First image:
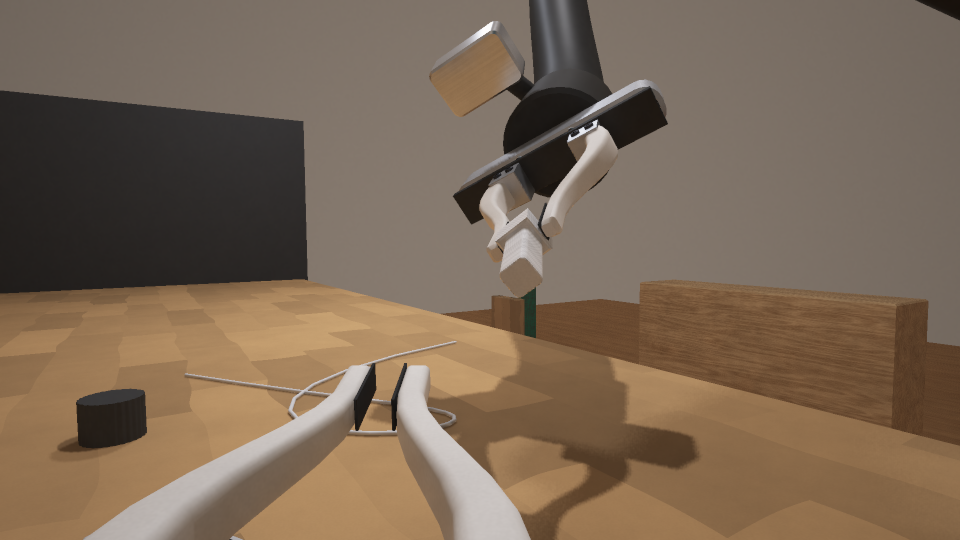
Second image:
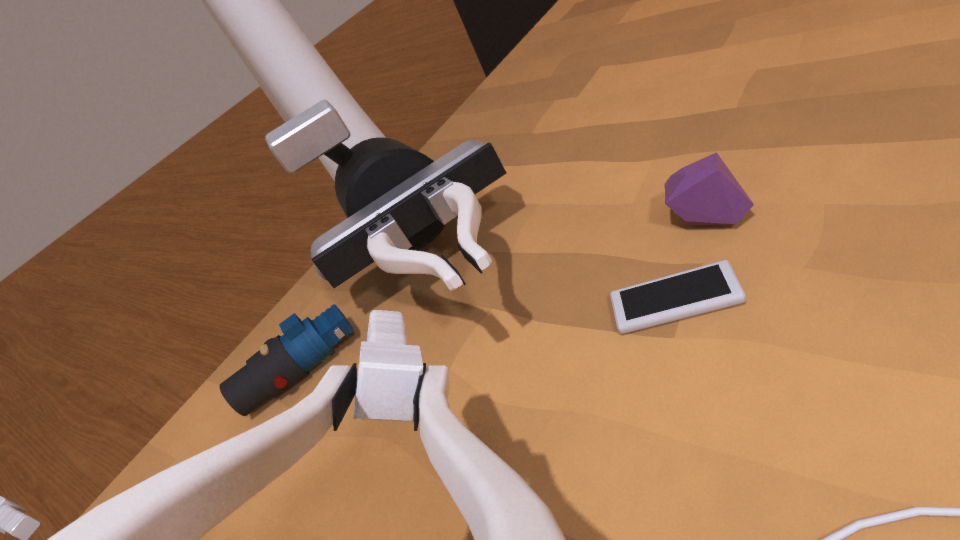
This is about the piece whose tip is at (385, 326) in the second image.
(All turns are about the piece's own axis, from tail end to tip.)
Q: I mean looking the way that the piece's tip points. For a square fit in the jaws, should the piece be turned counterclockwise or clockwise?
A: Counterclockwise

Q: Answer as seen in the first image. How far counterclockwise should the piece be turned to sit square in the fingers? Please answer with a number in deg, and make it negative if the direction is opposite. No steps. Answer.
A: -9

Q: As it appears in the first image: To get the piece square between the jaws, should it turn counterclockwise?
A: No

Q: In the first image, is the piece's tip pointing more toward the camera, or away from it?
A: Toward
